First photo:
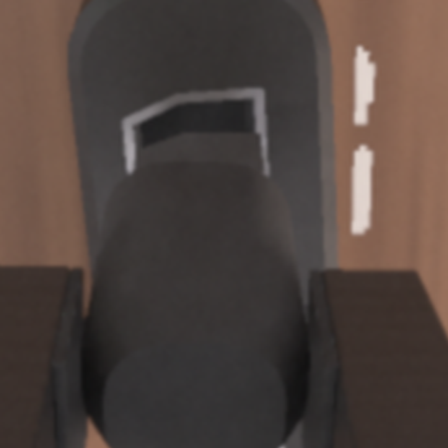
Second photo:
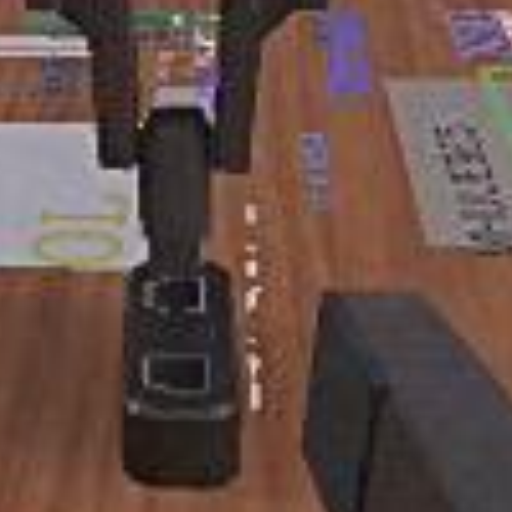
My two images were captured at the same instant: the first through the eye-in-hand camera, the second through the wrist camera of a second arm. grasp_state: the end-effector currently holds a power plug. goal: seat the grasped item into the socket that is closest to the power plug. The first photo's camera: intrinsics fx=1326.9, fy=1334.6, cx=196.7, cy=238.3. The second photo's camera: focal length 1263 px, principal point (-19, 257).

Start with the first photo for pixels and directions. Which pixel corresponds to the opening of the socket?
(197, 164)
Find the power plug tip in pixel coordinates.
(197, 195)
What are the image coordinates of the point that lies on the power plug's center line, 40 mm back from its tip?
(194, 390)
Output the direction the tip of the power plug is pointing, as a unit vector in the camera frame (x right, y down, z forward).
[0.00, -0.41, 0.91]
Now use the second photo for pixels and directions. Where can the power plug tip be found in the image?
(175, 267)
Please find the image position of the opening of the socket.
(175, 294)
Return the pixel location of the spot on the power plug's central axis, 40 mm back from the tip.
(176, 127)
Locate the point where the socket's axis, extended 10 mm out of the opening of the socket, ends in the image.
(175, 262)
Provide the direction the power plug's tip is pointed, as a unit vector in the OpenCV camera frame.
[0.07, 0.87, 0.49]
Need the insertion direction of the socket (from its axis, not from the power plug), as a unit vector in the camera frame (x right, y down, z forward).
[0.07, 0.87, 0.49]
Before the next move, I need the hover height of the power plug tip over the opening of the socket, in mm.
8.5 mm
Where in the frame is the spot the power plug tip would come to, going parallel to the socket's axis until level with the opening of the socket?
(175, 294)
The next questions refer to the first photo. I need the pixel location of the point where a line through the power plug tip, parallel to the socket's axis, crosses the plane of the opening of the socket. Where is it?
(197, 166)
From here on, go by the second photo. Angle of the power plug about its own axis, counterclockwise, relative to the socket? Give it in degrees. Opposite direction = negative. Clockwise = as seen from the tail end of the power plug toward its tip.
-5
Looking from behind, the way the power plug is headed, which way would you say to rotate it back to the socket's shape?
Counterclockwise.
